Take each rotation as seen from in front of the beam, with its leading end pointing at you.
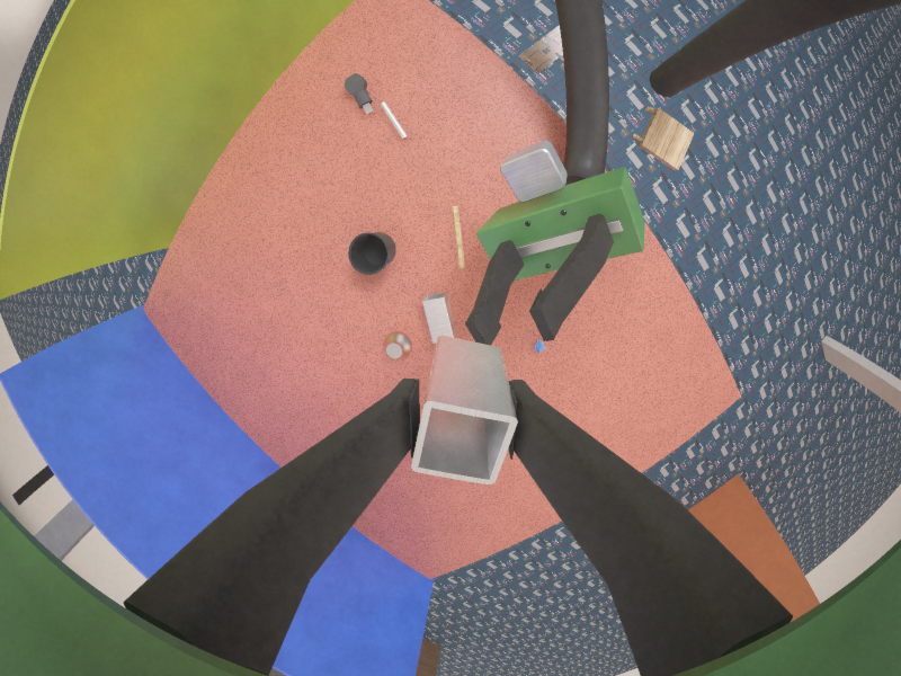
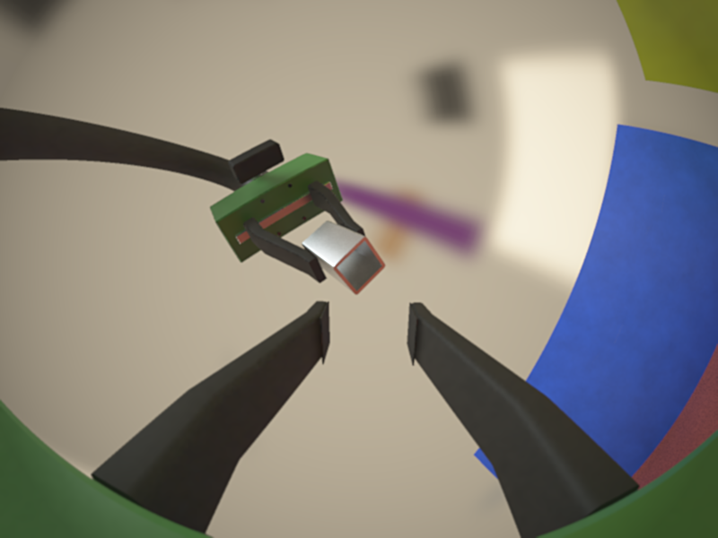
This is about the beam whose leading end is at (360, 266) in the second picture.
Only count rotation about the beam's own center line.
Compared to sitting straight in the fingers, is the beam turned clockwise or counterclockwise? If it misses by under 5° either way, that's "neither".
counterclockwise
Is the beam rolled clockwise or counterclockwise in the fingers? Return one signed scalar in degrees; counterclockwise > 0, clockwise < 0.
12
